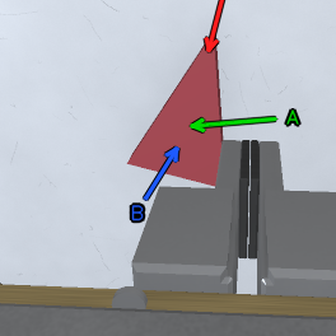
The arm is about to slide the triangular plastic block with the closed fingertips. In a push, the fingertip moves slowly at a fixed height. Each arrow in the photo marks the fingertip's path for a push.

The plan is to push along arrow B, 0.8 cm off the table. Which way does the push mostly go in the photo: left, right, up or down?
up

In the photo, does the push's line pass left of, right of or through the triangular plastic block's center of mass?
Through it

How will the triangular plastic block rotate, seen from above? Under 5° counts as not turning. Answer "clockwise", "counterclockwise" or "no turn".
no turn
